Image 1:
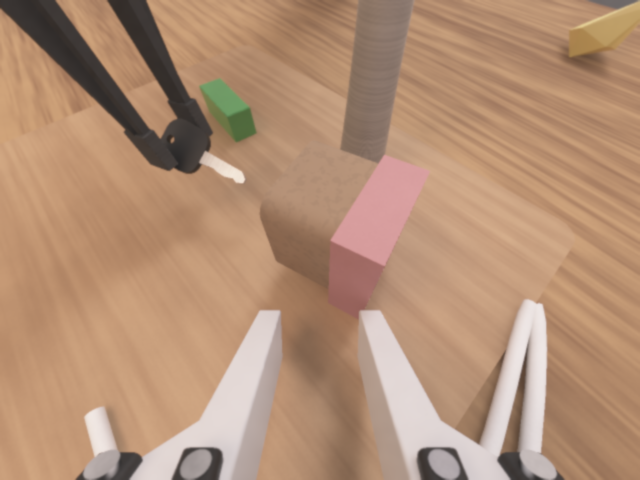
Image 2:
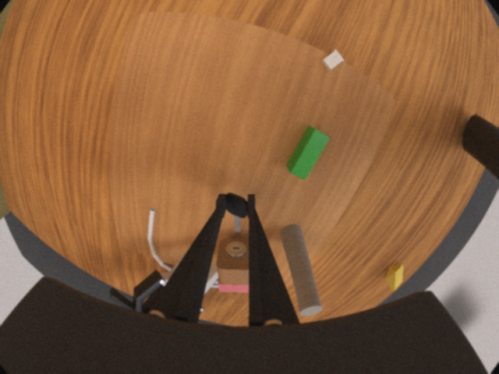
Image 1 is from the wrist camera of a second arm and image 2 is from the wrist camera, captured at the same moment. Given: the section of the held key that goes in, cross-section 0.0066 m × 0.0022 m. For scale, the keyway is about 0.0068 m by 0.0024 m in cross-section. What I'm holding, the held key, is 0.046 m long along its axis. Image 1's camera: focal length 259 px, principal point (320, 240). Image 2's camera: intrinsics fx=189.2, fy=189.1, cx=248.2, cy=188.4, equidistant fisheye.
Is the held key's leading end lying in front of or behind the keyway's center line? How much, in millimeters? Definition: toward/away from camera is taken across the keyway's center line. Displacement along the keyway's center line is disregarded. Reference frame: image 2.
in front, 3.3 mm

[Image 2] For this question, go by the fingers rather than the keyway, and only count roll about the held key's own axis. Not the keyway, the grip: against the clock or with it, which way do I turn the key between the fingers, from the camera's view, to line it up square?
against

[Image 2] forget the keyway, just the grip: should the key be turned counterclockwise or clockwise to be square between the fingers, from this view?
counterclockwise

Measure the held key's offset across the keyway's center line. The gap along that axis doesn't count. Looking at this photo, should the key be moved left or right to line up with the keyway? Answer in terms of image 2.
It should be moved left.

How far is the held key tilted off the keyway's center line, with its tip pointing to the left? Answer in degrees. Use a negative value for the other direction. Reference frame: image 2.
-1

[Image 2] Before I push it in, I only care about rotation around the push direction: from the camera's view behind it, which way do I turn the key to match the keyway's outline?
Counterclockwise

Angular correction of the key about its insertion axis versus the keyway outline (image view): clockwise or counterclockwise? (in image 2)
counterclockwise

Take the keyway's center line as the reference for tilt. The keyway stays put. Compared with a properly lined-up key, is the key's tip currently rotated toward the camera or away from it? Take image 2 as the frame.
The tip is rotated 11° away from the camera.

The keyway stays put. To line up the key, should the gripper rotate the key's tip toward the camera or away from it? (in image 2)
Rotate the tip 11° toward the camera.
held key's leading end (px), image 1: (244, 181)
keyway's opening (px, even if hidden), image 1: (292, 212)
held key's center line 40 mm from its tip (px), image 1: (175, 141)
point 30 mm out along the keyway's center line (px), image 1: (239, 187)
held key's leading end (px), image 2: (237, 231)
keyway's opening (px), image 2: (236, 248)
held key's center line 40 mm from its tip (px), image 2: (235, 201)
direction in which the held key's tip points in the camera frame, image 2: [0.00, 0.78, 0.62]
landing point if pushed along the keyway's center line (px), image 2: (238, 250)
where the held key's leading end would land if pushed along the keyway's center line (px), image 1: (294, 203)
